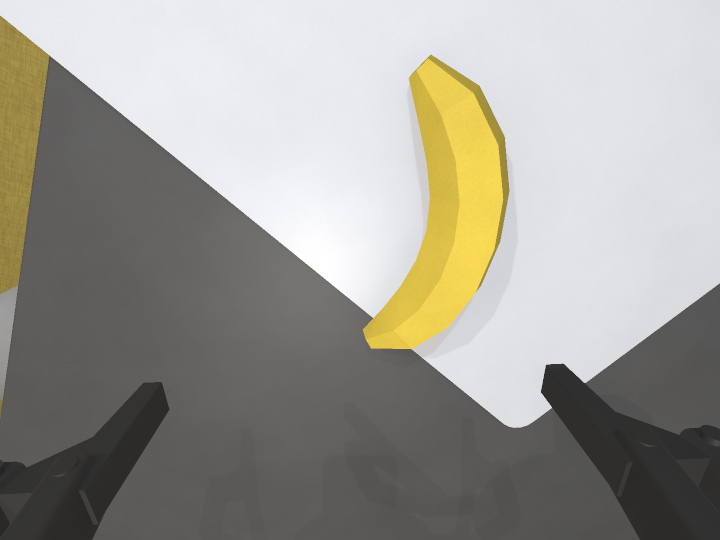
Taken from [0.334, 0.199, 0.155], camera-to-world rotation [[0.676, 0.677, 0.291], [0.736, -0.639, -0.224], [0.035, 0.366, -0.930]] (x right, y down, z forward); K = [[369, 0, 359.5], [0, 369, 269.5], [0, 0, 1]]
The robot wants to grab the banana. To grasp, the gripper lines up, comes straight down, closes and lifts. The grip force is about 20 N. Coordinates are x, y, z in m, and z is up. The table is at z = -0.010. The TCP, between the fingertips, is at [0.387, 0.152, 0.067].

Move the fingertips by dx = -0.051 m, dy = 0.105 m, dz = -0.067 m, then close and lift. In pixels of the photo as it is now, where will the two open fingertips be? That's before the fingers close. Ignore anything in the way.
[317, 15] and [624, 7]

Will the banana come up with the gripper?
No.
